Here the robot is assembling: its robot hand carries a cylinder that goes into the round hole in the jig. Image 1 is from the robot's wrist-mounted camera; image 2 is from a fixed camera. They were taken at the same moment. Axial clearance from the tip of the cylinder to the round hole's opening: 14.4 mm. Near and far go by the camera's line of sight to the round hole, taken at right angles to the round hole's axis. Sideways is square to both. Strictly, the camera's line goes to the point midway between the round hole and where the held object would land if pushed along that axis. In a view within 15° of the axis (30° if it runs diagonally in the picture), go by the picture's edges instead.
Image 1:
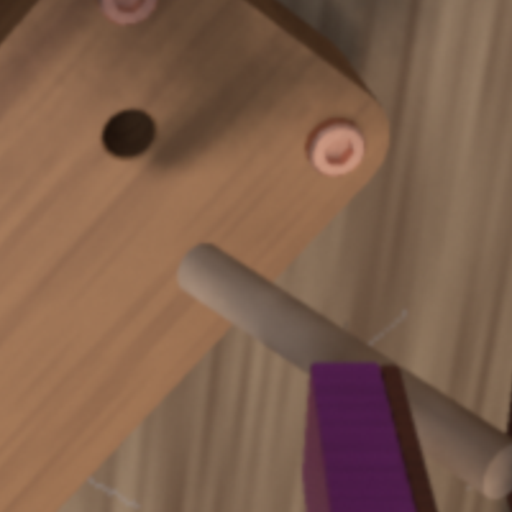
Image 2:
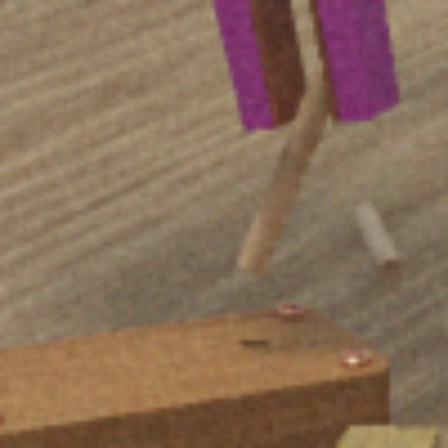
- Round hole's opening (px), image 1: (129, 134)
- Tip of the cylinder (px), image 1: (198, 267)
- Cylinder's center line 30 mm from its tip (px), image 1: (454, 437)
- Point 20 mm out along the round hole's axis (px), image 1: (187, 250)
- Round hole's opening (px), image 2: (255, 342)
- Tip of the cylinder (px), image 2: (251, 267)
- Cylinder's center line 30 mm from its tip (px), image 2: (319, 100)
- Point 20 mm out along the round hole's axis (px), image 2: (250, 220)
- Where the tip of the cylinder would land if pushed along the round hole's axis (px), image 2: (254, 355)
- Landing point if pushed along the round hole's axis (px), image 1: (157, 184)
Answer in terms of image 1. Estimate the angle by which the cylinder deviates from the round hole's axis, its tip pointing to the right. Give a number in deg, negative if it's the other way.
-22.1
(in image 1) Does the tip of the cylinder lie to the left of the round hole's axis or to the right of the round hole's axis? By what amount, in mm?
Right, 0.2 mm
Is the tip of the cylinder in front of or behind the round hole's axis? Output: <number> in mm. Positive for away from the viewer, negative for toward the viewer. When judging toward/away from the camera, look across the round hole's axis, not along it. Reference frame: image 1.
5.9
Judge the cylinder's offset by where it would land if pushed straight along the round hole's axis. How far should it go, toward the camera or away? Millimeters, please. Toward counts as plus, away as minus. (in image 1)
+5.9 mm
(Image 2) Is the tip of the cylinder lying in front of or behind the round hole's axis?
In front
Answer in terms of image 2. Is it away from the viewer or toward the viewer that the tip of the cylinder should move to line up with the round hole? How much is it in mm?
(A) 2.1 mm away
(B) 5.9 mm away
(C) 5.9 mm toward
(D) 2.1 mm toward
B
